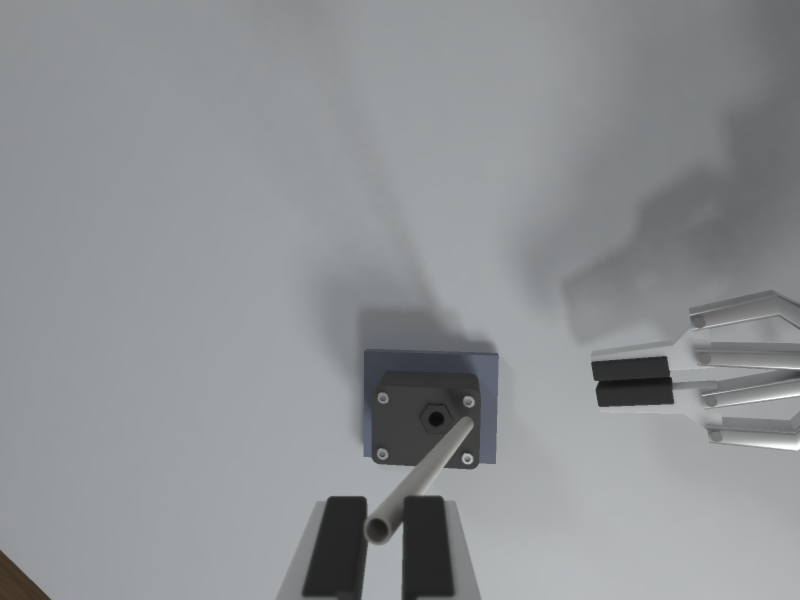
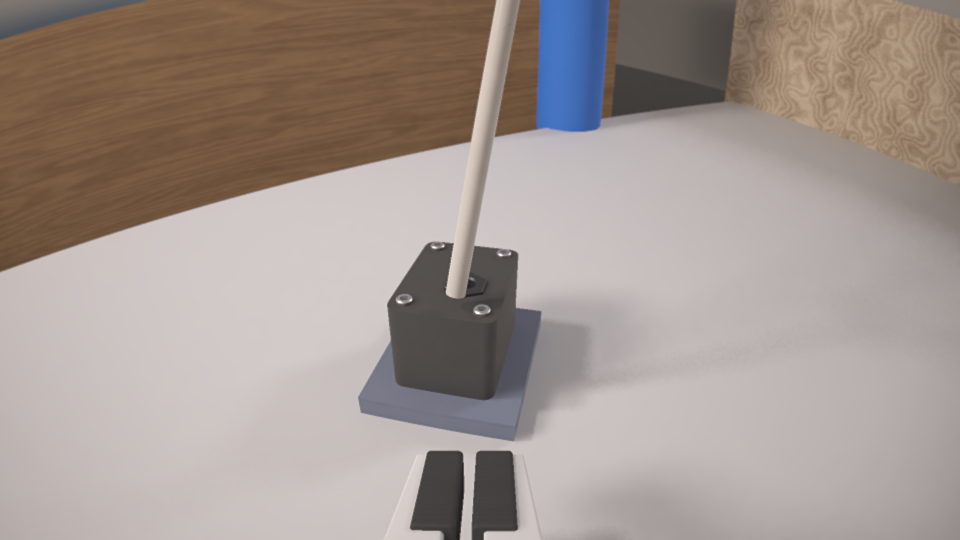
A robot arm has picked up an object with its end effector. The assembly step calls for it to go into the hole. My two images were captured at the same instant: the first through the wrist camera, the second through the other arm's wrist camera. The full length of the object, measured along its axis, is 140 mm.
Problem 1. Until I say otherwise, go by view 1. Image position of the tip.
(466, 423)
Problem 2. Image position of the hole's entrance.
(436, 419)
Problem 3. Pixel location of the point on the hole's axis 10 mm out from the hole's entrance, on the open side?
(435, 426)
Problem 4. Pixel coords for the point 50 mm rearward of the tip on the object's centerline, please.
(448, 445)
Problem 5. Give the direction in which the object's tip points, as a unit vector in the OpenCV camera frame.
[0.25, 0.06, 0.97]
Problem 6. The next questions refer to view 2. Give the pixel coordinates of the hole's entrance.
(466, 282)
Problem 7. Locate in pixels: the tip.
(455, 293)
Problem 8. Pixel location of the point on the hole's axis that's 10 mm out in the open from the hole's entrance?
(465, 257)
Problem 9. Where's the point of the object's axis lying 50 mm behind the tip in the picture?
(482, 141)
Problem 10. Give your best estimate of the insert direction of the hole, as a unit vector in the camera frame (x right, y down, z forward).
[-0.01, 0.86, 0.51]
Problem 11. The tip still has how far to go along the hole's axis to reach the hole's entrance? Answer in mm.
4.1 mm
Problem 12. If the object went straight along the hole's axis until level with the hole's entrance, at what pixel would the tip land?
(455, 304)
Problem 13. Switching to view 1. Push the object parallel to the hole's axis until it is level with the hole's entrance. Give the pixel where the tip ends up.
(466, 421)
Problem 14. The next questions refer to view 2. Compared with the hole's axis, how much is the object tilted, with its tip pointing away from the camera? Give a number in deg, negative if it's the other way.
-6
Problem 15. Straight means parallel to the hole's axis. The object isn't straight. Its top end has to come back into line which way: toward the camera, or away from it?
toward
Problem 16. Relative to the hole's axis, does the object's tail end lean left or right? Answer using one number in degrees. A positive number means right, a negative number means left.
10
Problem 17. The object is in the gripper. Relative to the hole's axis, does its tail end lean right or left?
right
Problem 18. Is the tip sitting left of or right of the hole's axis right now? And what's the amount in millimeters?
left, 3.5 mm
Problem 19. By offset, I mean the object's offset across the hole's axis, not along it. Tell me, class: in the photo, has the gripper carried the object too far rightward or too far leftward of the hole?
It has carried it too far leftward.
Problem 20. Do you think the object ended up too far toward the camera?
Yes
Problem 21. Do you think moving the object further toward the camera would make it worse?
Yes
